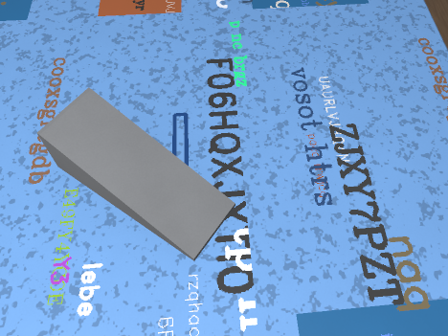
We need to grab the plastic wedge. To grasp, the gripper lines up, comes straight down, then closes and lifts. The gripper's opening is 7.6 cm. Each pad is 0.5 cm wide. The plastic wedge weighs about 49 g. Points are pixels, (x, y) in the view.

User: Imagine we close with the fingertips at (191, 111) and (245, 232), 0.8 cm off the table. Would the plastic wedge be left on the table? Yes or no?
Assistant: Yes
